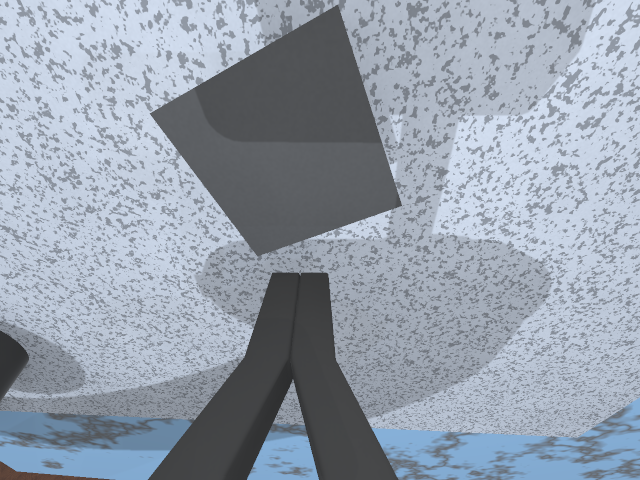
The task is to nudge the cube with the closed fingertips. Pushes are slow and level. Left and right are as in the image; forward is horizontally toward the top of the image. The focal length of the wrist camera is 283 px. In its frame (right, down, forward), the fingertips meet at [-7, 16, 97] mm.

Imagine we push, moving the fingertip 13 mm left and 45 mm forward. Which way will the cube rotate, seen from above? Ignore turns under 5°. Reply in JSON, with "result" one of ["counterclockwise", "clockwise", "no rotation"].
{"result": "clockwise"}
